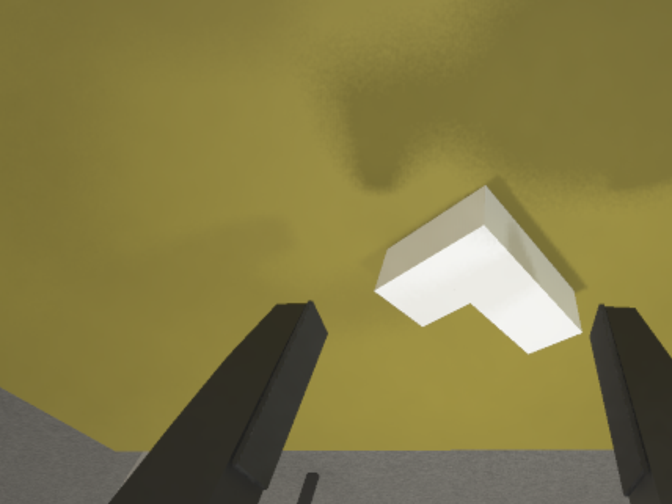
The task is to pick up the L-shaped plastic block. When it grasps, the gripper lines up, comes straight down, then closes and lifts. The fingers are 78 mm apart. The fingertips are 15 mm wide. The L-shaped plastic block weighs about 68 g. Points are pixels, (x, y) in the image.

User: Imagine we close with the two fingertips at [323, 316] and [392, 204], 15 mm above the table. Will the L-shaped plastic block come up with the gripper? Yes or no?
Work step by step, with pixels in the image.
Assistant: Way in: clear.
Between the pads: nothing. They close 3 mm to the side of it.
Answer: No
